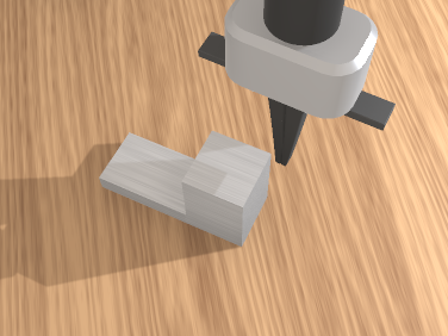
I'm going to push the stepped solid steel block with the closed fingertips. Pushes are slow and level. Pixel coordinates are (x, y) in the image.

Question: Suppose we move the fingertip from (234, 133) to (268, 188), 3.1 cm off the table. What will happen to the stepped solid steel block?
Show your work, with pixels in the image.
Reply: In the image, it goes mostly down.
The center of mass is at (207, 186). Projected to the push's height, it's at (207, 180).
The push's line passes right of the center of mass.
Pushing down, right of the center of mass, turns it clockwise.
Answer: It slides, and turns clockwise by about 15° (seen from above).
